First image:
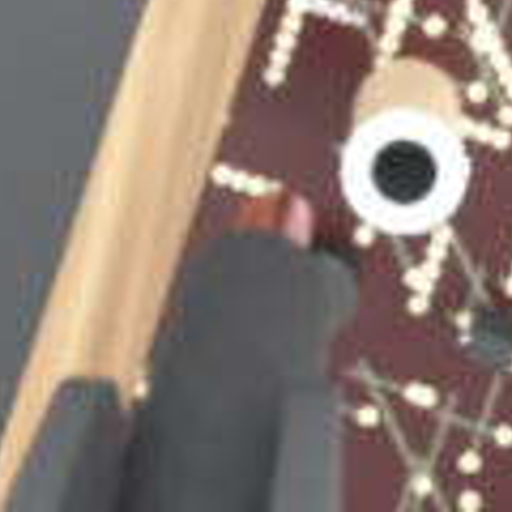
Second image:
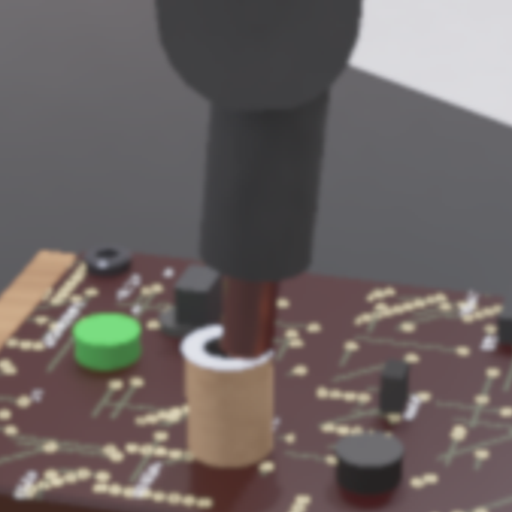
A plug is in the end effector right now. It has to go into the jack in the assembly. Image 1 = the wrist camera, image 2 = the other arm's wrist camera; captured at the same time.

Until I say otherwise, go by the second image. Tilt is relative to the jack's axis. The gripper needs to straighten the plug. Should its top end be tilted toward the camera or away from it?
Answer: away

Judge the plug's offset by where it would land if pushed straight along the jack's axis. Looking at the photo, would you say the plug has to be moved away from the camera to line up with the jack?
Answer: Yes

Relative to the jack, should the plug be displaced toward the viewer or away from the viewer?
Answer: Away from the viewer

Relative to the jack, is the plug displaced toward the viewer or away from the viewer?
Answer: Toward the viewer

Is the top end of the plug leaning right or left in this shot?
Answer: Right.

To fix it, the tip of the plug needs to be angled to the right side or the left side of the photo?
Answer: It needs to be angled to the right side.

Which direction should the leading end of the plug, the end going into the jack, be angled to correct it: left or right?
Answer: right

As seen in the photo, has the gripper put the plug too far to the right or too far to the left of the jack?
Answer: It has put it too far to the right.
